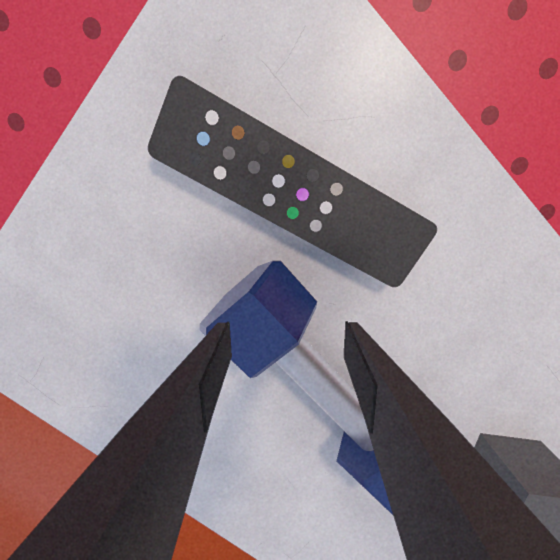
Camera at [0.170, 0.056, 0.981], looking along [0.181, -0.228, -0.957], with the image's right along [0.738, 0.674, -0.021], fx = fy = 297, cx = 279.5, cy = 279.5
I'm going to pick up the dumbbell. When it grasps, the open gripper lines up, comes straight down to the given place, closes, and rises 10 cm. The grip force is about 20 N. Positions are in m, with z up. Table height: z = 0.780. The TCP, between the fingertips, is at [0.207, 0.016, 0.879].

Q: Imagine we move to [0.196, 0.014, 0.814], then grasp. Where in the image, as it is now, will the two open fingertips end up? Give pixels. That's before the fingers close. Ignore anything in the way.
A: [234, 277] and [308, 277]

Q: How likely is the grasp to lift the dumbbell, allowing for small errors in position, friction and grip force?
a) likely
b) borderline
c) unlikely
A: c

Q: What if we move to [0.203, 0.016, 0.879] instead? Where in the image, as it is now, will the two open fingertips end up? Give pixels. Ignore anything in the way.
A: [223, 332] and [337, 332]

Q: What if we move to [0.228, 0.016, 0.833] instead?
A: [276, 322] and [355, 322]

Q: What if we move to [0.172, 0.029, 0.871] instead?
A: [184, 250] and [299, 249]

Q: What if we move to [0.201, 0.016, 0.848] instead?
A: [233, 300] and [323, 300]

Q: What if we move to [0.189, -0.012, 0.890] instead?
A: [138, 374] and [258, 375]

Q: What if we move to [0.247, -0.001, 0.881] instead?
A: [279, 427] and [383, 427]

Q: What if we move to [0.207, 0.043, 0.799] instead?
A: [282, 247] and [352, 247]

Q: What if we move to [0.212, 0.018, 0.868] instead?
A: [249, 332] and [352, 332]
